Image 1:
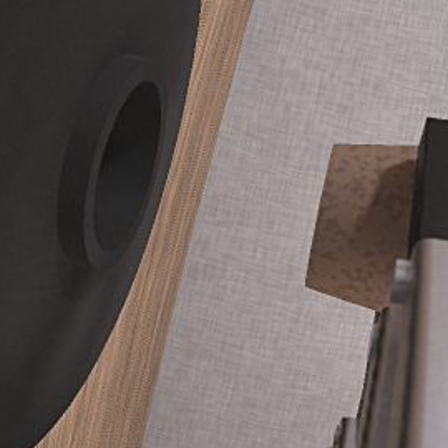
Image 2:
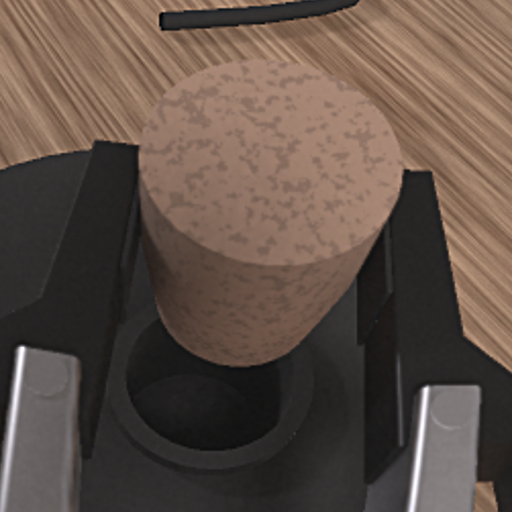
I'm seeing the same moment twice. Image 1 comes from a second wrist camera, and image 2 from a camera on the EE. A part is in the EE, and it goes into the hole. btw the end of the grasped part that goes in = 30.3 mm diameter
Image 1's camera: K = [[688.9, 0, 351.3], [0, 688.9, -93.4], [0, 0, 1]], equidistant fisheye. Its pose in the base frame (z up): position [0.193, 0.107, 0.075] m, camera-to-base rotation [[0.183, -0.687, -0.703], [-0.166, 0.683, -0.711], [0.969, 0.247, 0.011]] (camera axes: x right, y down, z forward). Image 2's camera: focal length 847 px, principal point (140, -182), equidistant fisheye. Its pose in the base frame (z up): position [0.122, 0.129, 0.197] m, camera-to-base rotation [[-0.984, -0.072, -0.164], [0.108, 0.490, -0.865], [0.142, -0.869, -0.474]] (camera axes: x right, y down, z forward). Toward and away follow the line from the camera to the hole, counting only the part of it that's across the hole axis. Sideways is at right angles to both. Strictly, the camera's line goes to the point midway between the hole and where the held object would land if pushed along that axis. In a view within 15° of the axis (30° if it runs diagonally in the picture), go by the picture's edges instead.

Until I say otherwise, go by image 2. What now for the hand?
It's lined up and straight, so guide it straight in.
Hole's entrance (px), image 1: (130, 167)
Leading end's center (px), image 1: (319, 215)
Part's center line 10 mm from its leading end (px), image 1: (380, 226)
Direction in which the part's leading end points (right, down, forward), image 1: [-0.98, -0.17, 0.07]
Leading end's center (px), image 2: (237, 295)
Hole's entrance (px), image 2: (211, 375)
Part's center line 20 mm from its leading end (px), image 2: (255, 226)
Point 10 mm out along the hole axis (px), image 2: (218, 353)
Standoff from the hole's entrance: 0.0328 m
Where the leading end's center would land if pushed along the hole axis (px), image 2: (212, 375)
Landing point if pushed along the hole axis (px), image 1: (130, 167)

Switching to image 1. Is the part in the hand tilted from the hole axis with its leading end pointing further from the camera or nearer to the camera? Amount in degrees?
1 deg further
